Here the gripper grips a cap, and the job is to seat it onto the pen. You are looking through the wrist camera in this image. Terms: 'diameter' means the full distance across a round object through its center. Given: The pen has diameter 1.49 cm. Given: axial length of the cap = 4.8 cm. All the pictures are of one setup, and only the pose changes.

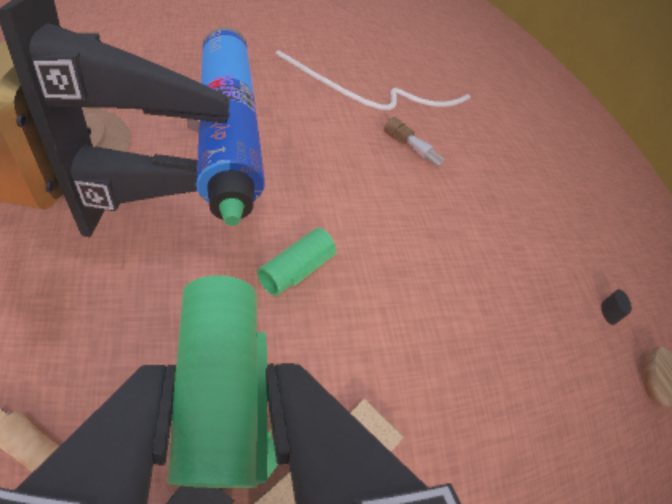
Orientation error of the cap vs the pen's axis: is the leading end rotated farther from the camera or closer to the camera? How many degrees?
0 degrees
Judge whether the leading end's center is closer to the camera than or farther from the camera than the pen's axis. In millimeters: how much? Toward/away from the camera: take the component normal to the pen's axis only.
0.5 mm farther
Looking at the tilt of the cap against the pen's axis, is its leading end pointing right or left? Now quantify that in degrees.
2 degrees right
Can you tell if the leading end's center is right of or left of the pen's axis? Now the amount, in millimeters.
3.8 mm left
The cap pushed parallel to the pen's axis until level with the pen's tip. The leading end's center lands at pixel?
(218, 222)

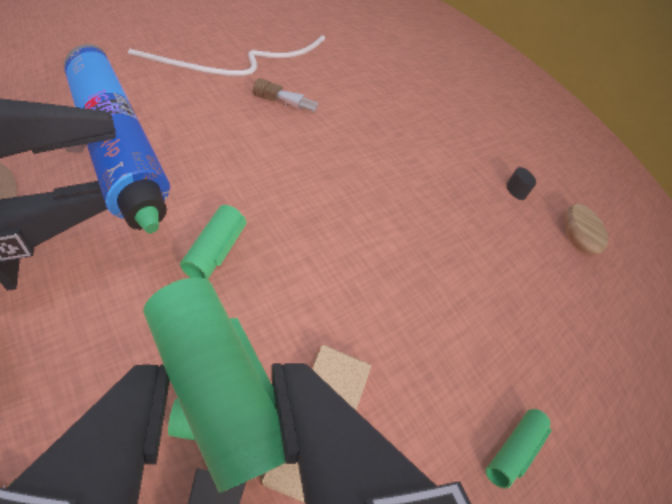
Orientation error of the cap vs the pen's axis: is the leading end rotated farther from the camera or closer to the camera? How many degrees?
0 degrees
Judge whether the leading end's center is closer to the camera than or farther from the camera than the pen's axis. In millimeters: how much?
3.5 mm closer
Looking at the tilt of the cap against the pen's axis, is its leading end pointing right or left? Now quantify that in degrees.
0 degrees
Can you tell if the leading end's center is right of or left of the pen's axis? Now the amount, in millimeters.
1.1 mm left
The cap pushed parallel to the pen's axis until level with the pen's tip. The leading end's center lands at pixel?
(145, 223)

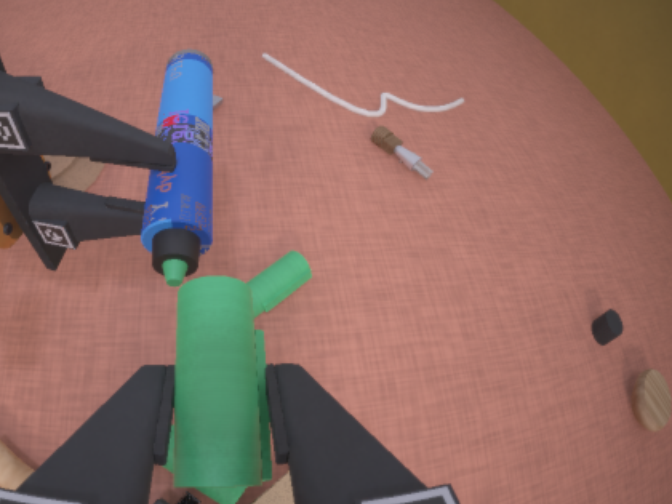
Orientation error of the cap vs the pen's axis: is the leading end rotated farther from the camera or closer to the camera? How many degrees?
0 degrees
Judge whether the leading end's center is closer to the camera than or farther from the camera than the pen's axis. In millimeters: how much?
7.7 mm closer
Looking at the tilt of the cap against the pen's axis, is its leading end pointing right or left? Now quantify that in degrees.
1 degree left
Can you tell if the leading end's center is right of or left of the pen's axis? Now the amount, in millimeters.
11.1 mm right
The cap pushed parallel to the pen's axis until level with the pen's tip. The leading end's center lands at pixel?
(214, 270)

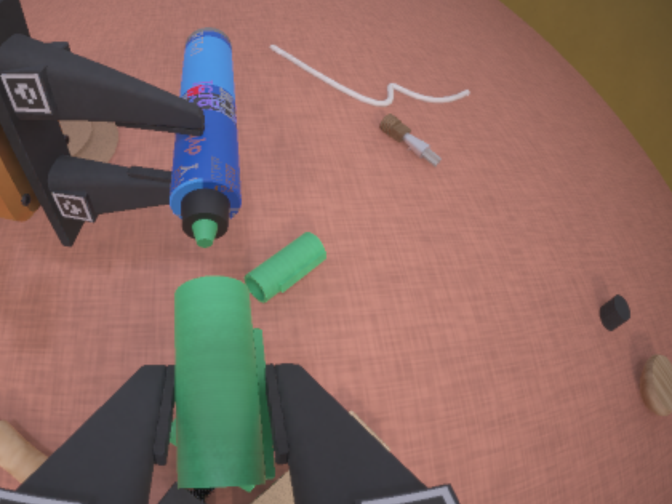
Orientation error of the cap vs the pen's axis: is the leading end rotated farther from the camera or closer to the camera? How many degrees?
1 degree closer
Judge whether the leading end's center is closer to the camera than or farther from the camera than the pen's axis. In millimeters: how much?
0.1 mm closer
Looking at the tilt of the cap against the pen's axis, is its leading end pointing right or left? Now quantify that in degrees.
3 degrees left
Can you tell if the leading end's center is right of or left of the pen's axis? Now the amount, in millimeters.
2.0 mm right
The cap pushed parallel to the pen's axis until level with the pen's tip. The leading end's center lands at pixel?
(212, 243)

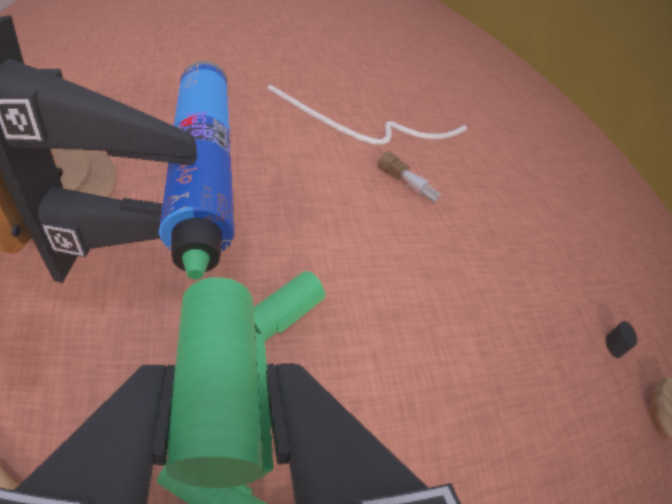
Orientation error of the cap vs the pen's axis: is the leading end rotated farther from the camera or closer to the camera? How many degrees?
11 degrees farther
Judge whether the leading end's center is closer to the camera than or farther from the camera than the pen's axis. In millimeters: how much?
6.4 mm farther
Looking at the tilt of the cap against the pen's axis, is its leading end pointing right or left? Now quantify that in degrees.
1 degree right
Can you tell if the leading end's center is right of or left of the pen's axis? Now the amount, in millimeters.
6.1 mm right
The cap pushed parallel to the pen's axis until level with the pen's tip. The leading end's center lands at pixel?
(217, 288)

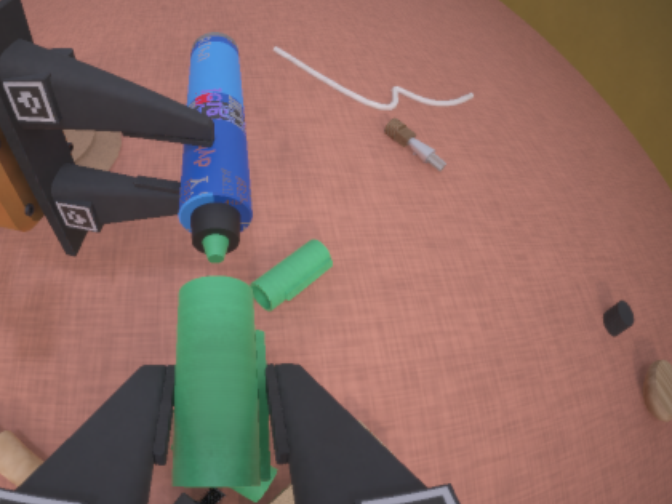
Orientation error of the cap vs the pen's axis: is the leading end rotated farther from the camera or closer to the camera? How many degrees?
0 degrees
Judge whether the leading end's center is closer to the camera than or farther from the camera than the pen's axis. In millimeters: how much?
0.0 mm
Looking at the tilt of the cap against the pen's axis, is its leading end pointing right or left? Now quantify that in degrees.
0 degrees
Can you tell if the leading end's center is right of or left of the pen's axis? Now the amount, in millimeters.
0.0 mm
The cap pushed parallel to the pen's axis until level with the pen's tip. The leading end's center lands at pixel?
(215, 259)

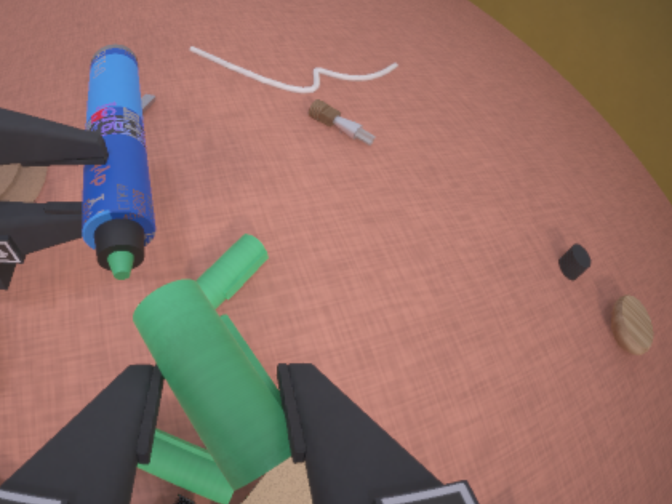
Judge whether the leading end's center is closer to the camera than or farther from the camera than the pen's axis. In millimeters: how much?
1.4 mm closer
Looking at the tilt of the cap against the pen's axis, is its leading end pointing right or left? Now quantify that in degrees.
21 degrees left
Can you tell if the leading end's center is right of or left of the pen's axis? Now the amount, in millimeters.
10.7 mm right
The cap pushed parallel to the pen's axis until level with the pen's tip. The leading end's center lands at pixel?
(161, 268)

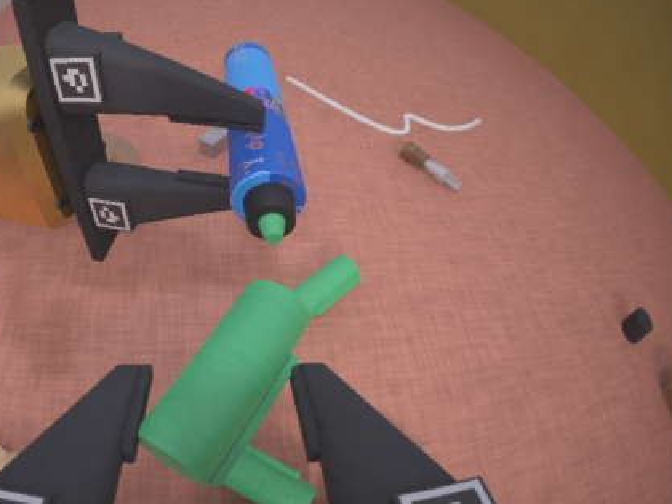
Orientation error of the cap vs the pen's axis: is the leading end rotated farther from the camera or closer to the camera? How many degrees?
8 degrees farther
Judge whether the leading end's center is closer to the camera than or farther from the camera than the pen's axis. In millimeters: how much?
11.8 mm farther
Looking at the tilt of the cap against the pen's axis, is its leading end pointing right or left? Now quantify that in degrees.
32 degrees right
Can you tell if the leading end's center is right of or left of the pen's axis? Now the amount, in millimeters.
1.3 mm left
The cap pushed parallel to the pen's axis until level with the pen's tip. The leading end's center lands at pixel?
(272, 267)
